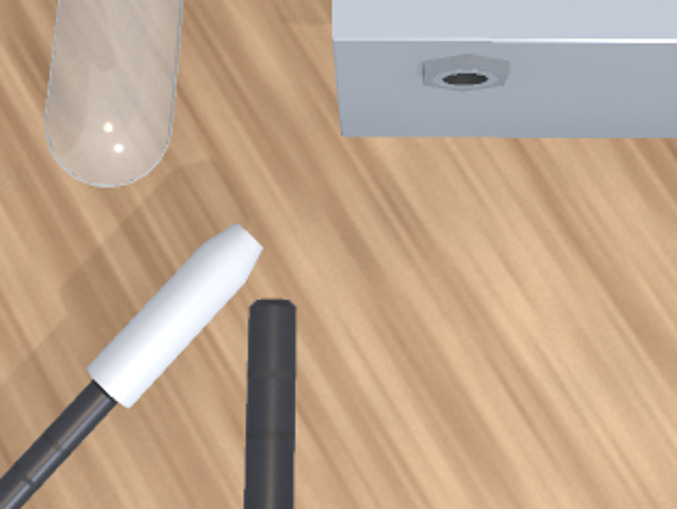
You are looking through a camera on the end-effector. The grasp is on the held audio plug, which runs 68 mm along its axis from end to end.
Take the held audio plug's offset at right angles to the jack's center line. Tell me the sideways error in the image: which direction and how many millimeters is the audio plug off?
Left, 26.6 mm
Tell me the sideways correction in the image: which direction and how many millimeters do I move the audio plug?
Right, 26.6 mm
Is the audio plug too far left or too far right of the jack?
left
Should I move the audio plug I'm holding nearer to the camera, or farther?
I should move it farther.
